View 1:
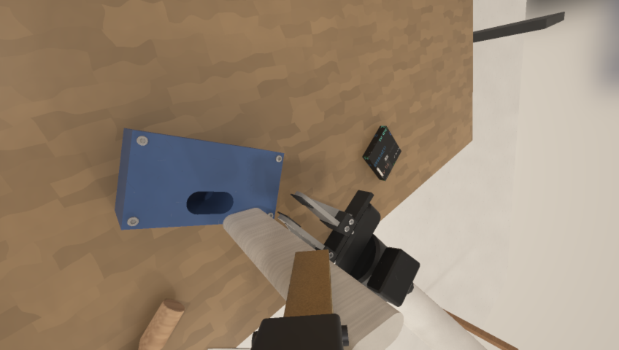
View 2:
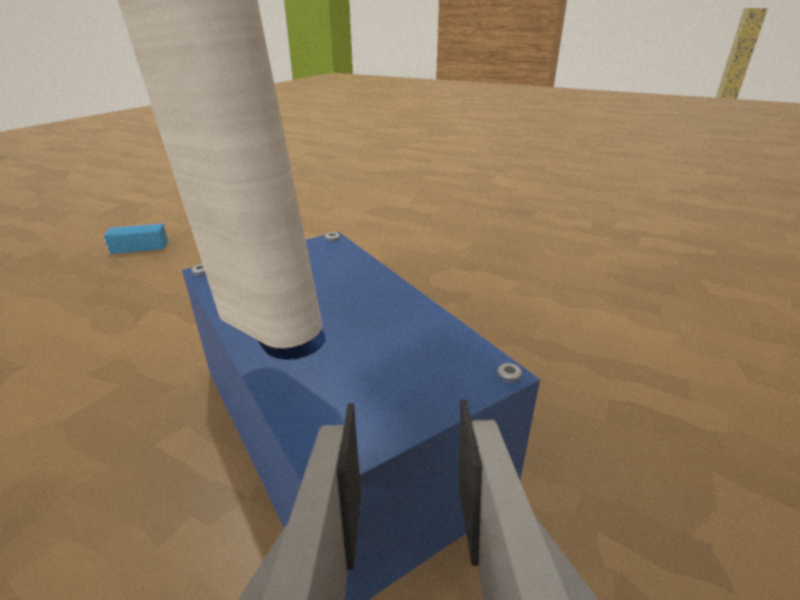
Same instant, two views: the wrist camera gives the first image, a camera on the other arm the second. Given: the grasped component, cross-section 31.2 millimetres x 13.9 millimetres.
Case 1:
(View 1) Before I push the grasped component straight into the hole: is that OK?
No. Tilt the grasped component's back end 5 degrees right and 2 degrees up in the image, pivoting on its tip. Twist it 16 degrees clockwise, as seen from its back end. Shift the grasped component 1.73 cm left and 1.28 cm up in the image. Then slide it straight in.
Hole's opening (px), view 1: (211, 202)
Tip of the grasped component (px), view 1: (243, 219)
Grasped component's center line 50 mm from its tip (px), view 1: (274, 247)
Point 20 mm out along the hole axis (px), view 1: (221, 209)
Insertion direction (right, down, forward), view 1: [-0.66, -0.15, 0.74]
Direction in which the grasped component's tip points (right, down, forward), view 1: [-0.60, -0.20, 0.78]
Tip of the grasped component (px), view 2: (268, 318)
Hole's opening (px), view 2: (282, 325)
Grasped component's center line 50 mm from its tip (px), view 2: (209, 92)
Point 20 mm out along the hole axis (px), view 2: (273, 265)
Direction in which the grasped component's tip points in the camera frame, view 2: [0.08, 0.87, 0.49]
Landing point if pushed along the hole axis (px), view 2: (278, 372)
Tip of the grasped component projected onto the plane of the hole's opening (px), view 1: (234, 213)
